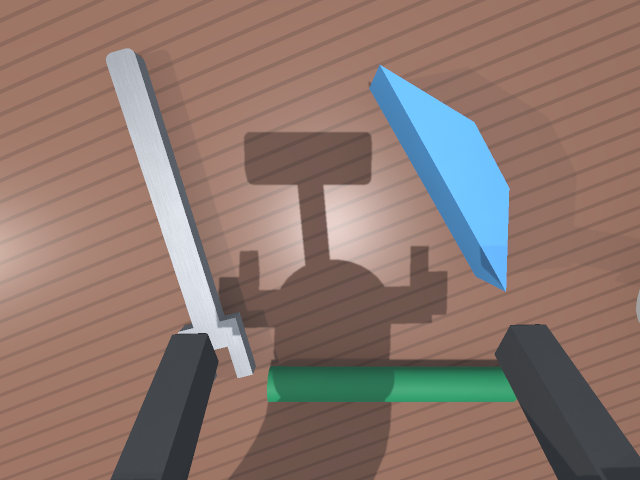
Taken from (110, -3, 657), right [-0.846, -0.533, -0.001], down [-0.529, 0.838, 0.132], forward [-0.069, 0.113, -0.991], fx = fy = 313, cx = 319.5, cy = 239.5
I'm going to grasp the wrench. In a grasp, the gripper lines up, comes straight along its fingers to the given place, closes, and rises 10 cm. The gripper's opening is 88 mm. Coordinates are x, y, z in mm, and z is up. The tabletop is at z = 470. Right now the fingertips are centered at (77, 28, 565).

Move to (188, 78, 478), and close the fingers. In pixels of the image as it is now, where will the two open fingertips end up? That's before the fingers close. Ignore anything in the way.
(56, 247) and (207, 243)

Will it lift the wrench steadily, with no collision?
Yes.
